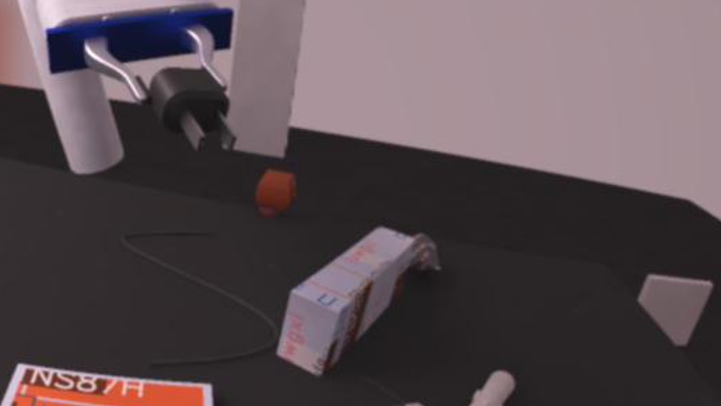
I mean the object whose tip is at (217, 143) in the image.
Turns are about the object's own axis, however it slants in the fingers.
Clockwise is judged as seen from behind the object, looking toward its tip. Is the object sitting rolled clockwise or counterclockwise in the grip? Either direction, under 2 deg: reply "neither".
Counterclockwise
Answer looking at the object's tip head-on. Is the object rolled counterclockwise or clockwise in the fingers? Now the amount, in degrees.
11 deg clockwise
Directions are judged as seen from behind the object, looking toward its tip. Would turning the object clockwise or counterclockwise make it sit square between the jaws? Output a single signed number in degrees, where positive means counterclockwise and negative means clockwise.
-11
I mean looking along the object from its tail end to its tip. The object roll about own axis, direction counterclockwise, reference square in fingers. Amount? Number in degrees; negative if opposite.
+11
